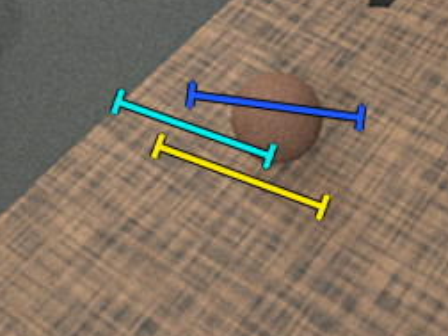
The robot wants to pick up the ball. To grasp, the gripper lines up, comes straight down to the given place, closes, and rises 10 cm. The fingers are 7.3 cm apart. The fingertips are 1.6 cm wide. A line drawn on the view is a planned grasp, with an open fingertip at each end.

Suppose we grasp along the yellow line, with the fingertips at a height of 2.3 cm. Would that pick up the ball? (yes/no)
no
